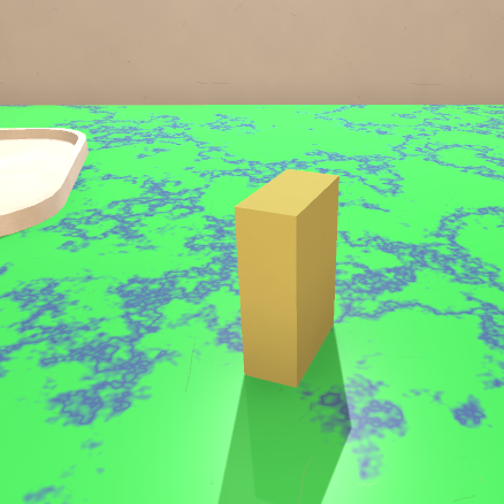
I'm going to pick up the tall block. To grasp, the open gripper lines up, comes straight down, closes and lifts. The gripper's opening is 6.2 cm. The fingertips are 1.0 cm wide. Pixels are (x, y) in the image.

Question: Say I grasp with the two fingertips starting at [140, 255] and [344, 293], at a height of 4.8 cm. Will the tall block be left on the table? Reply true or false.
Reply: true
